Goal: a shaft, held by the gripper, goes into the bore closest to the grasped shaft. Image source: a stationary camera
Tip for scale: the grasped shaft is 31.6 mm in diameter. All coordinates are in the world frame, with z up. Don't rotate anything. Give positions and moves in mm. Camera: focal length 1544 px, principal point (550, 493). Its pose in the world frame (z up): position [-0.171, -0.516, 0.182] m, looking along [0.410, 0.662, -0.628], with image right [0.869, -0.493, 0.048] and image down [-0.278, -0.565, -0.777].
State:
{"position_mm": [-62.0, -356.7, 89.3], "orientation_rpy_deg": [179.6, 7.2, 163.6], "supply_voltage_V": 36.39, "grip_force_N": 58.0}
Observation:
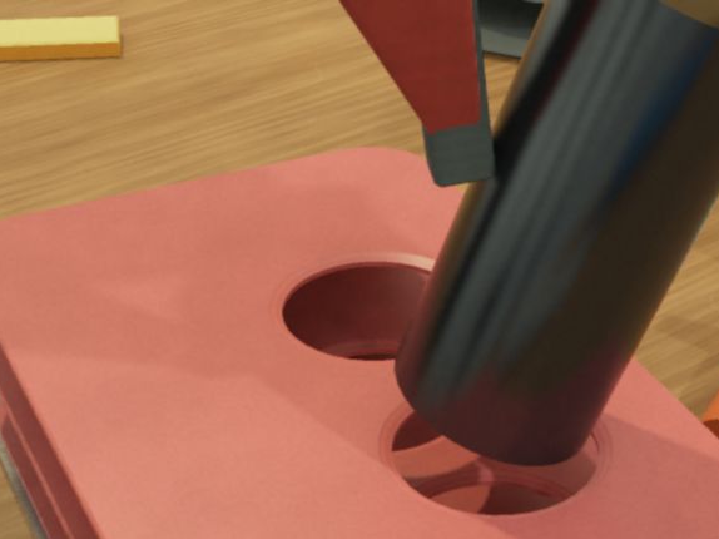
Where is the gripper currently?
[-62.0, -356.7, 89.3]

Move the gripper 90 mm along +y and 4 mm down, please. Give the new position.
[-62.0, -266.7, 85.3]

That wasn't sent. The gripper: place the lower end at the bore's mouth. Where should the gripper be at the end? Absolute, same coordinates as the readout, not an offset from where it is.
[-62.9, -359.6, 82.2]
